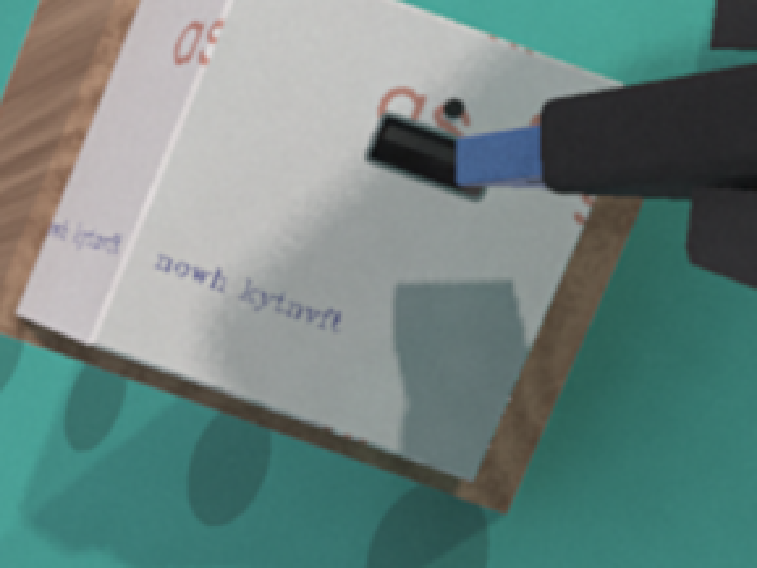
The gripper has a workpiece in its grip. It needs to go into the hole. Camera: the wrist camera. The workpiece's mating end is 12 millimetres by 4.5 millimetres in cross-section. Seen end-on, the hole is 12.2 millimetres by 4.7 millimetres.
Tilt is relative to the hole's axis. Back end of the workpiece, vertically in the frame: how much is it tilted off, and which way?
10.0°, up
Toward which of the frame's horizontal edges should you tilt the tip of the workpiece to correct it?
Toward the top edge
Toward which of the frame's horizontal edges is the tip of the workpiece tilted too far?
Toward the bottom edge
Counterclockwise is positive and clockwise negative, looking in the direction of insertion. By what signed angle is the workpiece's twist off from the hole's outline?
+17.2°
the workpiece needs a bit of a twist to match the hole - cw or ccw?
cw
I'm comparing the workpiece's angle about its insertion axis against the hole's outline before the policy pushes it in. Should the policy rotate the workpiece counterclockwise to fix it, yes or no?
No.
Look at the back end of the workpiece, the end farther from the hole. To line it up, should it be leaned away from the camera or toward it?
Toward it
